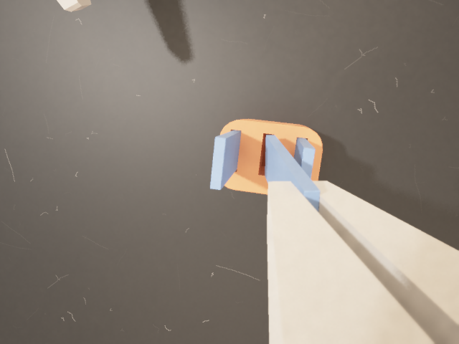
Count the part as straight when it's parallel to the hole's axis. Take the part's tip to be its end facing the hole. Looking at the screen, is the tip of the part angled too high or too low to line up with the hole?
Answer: Too high
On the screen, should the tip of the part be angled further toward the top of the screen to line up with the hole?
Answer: No
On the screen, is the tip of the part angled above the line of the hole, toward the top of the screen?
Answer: Yes
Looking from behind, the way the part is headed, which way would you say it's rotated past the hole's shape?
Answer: Counterclockwise.
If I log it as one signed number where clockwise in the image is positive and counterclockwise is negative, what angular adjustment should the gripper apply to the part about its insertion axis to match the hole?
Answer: 6°
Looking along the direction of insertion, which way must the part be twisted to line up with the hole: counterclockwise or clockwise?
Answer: clockwise
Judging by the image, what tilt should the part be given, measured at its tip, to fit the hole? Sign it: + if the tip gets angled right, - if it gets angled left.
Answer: 10°
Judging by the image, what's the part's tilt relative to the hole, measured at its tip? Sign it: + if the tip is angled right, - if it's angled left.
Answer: -10°
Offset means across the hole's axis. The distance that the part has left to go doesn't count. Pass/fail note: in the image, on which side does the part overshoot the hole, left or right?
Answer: Right
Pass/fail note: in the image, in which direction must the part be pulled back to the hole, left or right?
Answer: Left
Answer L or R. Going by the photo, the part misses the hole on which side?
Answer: R
